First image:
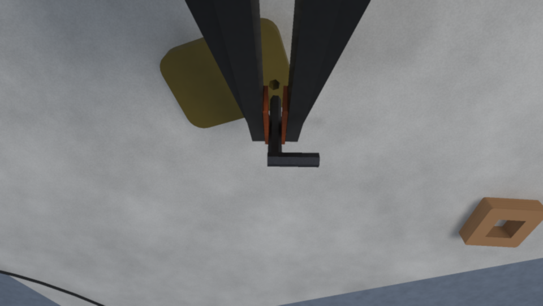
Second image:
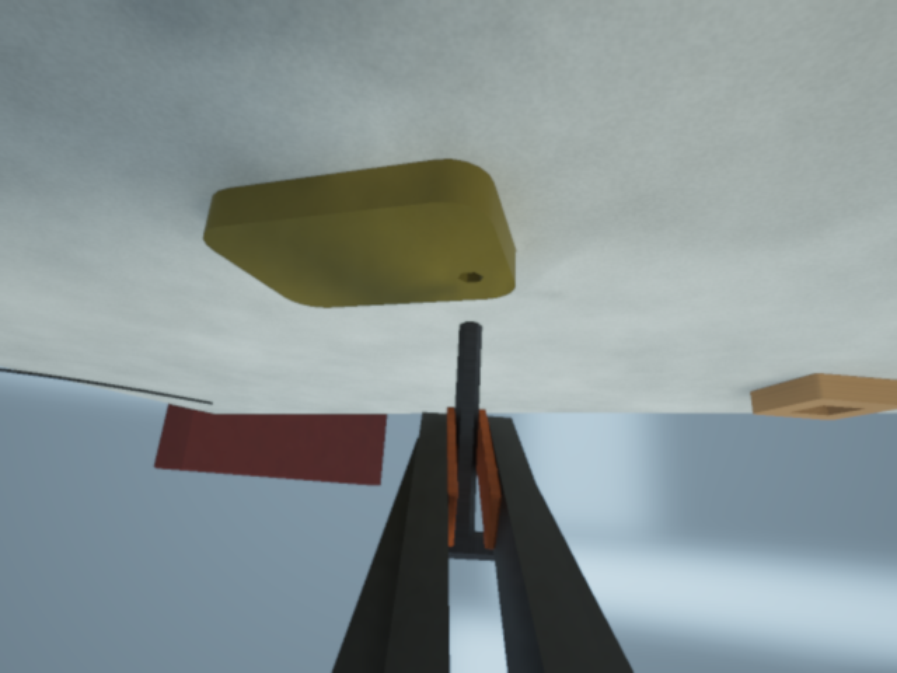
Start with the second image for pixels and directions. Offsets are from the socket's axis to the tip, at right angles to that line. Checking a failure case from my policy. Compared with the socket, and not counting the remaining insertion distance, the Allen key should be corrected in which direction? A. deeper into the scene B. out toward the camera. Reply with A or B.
B
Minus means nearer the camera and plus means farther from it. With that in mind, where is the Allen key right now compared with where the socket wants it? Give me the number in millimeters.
+2.5 mm
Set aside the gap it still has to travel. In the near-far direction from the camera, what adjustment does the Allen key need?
Move it nearer the camera.
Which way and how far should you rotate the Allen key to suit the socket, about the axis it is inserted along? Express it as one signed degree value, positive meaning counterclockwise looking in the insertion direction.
+19°
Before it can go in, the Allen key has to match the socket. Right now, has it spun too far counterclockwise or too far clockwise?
clockwise
